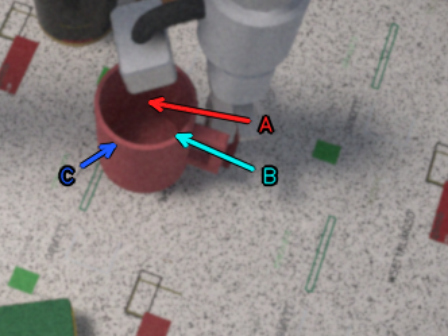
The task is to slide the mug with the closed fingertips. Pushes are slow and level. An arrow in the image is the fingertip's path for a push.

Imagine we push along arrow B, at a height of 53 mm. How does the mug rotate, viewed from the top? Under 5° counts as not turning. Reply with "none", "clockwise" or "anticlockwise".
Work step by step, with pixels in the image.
The push goes from (252, 168) to (178, 136).
In the image, it goes mostly left.
The center of mass is at (151, 135). Projected to the push's height, it's at (152, 122).
The push's line passes through the center of mass.
Pushing left, through the center of mass, slides it with almost no turn.
Answer: none
